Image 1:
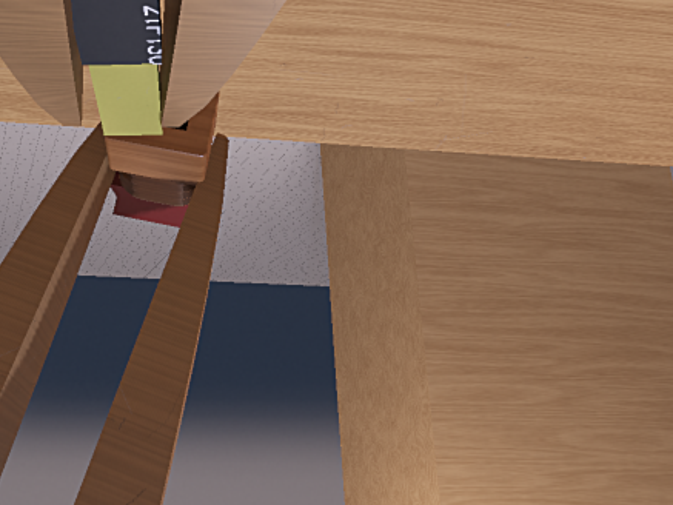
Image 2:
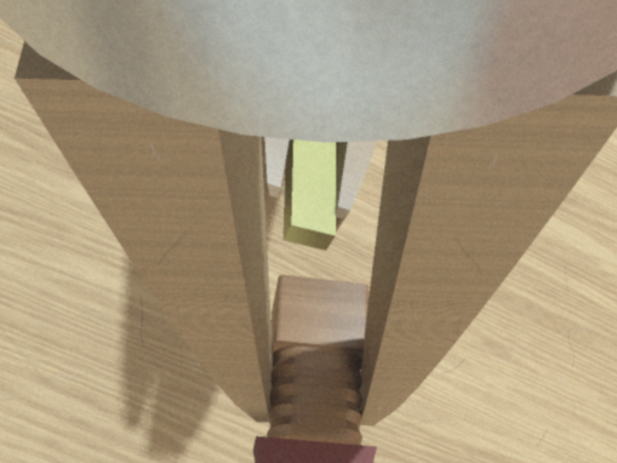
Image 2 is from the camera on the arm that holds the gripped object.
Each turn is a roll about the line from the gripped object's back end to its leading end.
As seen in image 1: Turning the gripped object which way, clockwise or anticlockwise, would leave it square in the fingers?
clockwise
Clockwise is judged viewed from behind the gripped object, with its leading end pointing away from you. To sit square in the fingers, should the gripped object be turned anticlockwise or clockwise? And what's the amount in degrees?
8° anticlockwise
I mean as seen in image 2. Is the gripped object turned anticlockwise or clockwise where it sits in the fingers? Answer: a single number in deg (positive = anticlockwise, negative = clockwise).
-8
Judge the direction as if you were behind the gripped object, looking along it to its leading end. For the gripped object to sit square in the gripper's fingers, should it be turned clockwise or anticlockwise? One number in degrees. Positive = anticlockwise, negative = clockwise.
8
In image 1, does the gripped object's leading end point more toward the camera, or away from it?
toward
